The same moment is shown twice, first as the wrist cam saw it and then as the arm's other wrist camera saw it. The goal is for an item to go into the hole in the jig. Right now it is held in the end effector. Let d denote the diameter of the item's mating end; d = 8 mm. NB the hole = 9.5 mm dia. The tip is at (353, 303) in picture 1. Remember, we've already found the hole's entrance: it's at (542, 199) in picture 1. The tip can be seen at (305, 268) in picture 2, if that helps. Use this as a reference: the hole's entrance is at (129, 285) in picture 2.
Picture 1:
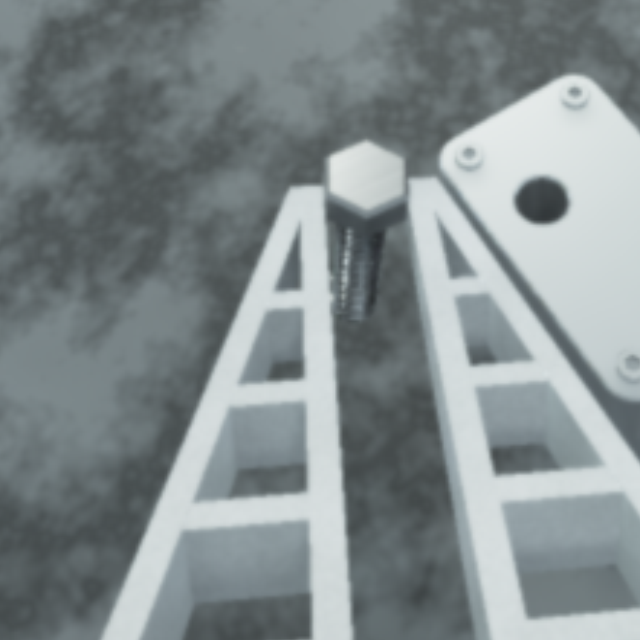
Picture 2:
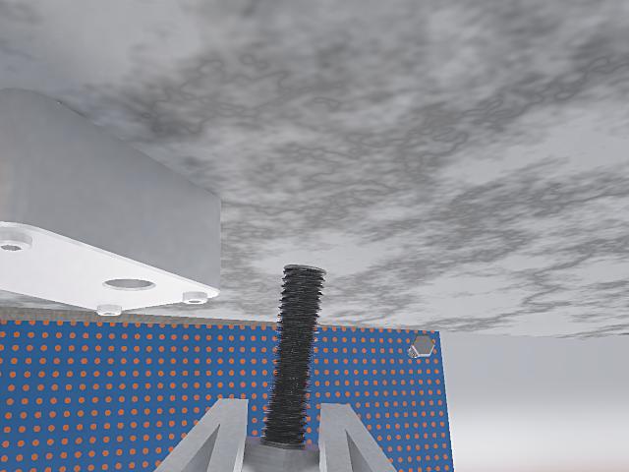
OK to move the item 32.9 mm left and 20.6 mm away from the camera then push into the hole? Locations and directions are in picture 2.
No. Tilt the item's back end 9° right and 7° towards the camera, pivoting on its tip. Then make that move, and push it straight in.
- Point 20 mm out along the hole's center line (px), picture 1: (545, 139)
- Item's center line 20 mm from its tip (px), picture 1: (360, 236)
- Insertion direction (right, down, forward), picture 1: [0.07, 0.56, 0.83]
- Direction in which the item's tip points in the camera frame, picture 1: [-0.08, 0.65, 0.76]
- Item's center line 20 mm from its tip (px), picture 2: (290, 383)
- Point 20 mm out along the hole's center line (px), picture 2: (124, 386)
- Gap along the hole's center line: 2.1 mm
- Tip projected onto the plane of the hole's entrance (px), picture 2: (304, 257)
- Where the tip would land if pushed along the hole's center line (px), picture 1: (354, 308)
